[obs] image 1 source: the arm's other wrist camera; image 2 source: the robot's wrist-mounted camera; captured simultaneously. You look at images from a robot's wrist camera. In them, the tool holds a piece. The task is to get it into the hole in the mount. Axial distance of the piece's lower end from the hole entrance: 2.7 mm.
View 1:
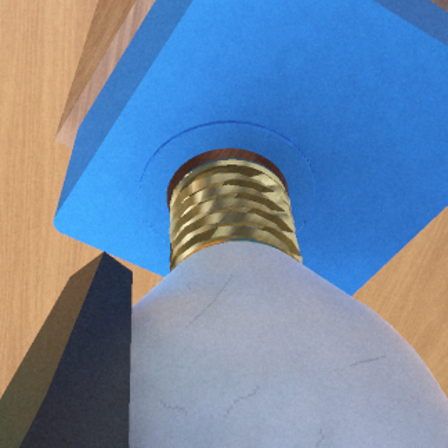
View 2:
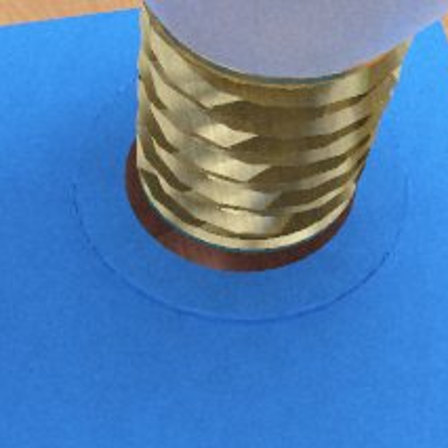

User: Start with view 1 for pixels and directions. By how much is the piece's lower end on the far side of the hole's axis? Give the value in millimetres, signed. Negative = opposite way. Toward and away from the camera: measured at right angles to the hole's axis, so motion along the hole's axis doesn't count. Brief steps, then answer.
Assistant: View 1: leading end at [229, 202], hole at [227, 198]
View 2: leading end at [246, 166], hole at [239, 175]
Let g be the gap along the axis, d the offset away from view 1's camera, and s the offset to the right in view 1
s ≈ 0.4 mm
In view 1 it looks 1.0 mm out along the axis: 0.64 g + 0.77 d = 1.0
In view 2 it looks 0.5 mm across the axis (right is positive): -0.83 d - 0.55 s = 0.5
Solving: g = 2.6 mm, d = -0.9 mm
Answer: -0.9
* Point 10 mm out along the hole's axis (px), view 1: [229, 228]
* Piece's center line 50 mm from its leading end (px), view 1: [247, 416]
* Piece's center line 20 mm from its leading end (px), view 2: [274, 21]
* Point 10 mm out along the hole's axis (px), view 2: [251, 112]
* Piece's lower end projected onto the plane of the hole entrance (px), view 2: [243, 181]
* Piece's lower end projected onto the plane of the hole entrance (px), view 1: [228, 194]

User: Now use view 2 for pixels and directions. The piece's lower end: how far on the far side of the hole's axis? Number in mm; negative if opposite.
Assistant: -0.9
